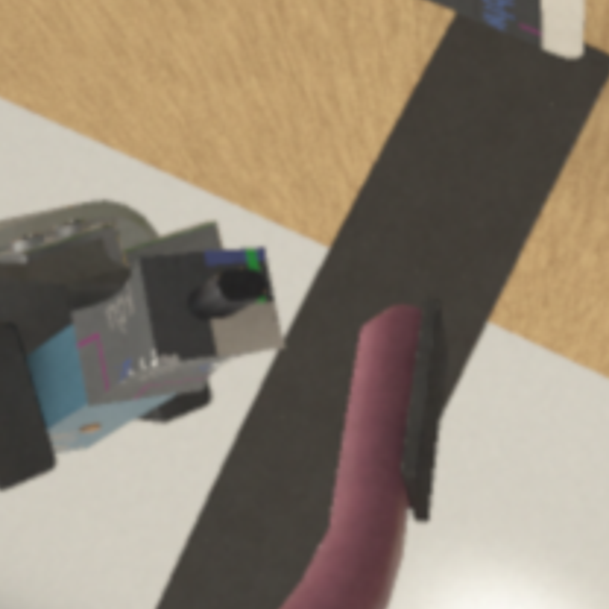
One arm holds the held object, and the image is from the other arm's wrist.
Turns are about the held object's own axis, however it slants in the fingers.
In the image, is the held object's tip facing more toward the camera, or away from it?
toward
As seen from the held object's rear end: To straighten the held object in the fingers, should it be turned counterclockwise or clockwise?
clockwise
